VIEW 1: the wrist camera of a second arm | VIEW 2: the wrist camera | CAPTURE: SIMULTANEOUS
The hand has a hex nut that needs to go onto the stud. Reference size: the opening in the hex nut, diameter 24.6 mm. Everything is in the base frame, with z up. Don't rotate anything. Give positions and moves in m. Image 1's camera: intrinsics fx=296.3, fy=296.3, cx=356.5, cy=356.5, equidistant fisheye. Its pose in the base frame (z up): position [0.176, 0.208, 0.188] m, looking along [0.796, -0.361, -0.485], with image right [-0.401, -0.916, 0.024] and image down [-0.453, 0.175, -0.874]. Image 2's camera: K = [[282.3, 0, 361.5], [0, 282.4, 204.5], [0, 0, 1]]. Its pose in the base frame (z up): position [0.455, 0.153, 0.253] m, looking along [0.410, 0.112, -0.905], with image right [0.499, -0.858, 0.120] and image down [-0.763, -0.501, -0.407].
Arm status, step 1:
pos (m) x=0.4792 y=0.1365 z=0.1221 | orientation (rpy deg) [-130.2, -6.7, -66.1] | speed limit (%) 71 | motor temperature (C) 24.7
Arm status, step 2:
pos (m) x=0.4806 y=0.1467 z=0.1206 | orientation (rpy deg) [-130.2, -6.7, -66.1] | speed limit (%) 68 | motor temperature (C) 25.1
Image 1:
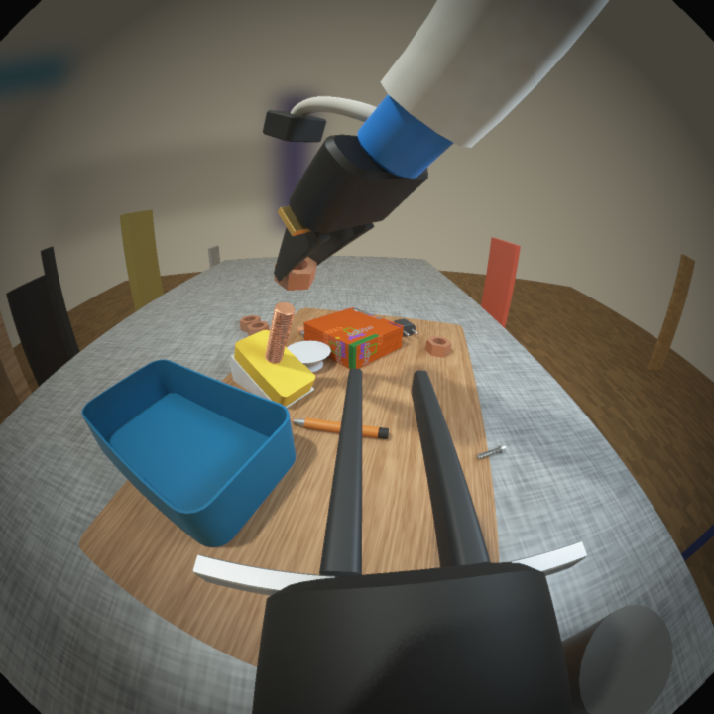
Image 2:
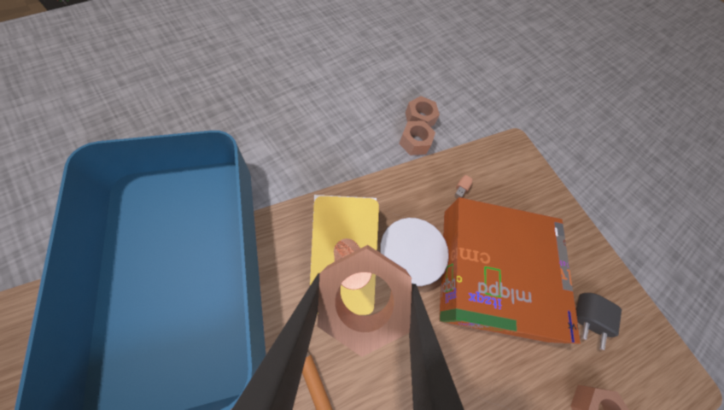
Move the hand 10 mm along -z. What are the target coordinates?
x=0.4806 y=0.1467 z=0.1106
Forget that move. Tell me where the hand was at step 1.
x=0.4792 y=0.1365 z=0.1221
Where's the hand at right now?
x=0.4806 y=0.1467 z=0.1206
